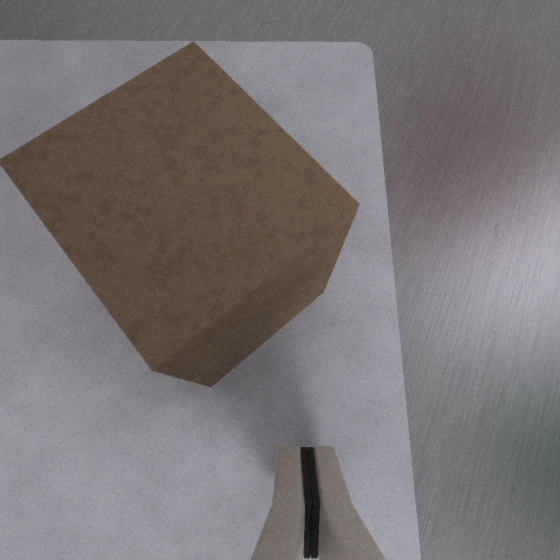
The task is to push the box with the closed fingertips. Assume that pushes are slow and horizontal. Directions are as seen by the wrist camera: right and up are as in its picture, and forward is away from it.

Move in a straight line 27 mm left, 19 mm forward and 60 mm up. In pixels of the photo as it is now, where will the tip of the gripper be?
[233, 293]

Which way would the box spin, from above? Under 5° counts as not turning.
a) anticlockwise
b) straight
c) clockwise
b
